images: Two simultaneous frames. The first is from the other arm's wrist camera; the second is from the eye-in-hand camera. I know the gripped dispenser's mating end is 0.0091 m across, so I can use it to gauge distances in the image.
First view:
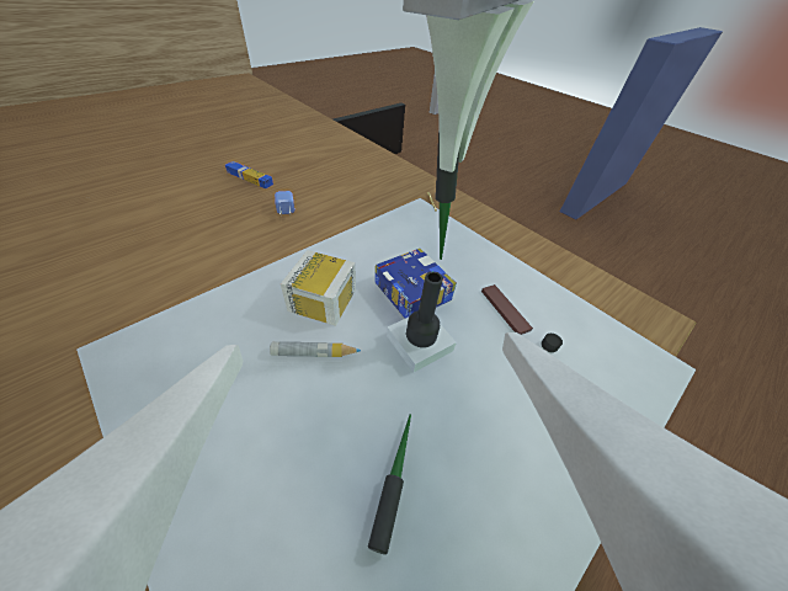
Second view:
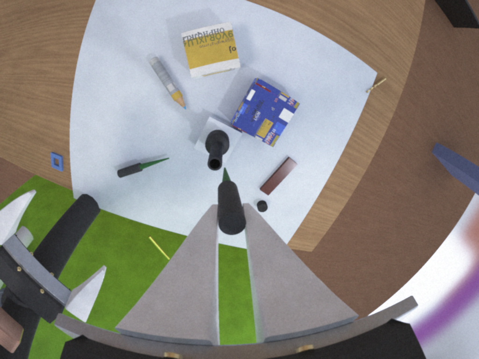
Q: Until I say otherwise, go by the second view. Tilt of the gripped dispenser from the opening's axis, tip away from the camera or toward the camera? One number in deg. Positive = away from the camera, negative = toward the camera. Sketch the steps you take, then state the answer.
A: Tip at x=224, y=168
50 mm back along its center line: x=227, y=188
If it were straight, that would be at x=224, y=197
The difference has a component of 8.6 px toward the camera
At about 1.18 px/mm, that's 8.6 / 1.18 = 7.3 mm
Its tail end leans asin(7.3 / 50) = 8° that way, so its tip points away from the camera
=> 8
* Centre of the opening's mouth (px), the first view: x=434, y=277
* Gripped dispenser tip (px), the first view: x=440, y=259
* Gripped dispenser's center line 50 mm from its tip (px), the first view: x=445, y=201
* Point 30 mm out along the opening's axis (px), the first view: x=440, y=248
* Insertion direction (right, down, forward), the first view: [-0.06, 0.67, 0.74]
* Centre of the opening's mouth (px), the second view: x=214, y=163
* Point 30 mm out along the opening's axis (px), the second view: x=213, y=177
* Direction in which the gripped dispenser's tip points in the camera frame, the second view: [-0.11, -0.34, 0.93]
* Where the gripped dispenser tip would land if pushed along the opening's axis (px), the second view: x=224, y=163
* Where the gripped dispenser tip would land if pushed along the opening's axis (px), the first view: x=438, y=270
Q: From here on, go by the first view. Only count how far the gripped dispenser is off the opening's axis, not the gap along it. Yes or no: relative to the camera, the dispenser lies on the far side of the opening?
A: Yes
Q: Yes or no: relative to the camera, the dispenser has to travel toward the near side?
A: Yes
